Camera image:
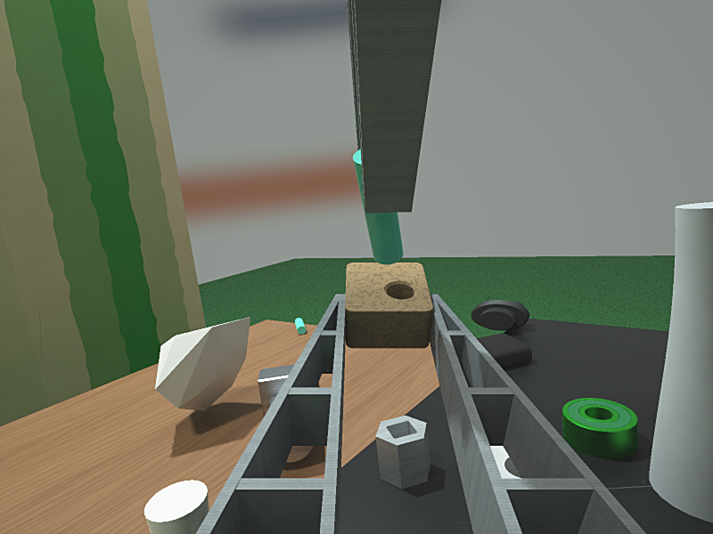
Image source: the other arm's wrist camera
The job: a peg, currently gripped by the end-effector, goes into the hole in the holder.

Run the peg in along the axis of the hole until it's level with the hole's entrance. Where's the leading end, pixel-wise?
(386, 298)
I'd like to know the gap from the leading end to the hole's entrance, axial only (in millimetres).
17.1 mm
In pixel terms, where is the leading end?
(388, 254)
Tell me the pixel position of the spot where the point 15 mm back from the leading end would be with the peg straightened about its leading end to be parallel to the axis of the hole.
(390, 211)
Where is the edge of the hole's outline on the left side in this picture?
(386, 289)
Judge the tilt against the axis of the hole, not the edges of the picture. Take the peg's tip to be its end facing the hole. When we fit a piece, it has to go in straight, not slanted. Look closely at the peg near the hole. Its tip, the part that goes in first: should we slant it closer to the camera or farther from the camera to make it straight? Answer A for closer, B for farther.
A
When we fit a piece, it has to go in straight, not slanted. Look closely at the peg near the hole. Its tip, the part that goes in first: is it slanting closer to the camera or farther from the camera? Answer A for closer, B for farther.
B
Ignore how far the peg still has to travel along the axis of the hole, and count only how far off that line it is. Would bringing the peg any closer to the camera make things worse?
Yes
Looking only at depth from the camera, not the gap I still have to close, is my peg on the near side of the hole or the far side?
It's on the near side.
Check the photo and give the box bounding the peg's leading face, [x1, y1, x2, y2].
[373, 244, 403, 264]
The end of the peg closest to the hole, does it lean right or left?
It leans right.
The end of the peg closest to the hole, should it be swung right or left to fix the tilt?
It should be swung left.
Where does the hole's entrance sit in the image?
(400, 289)
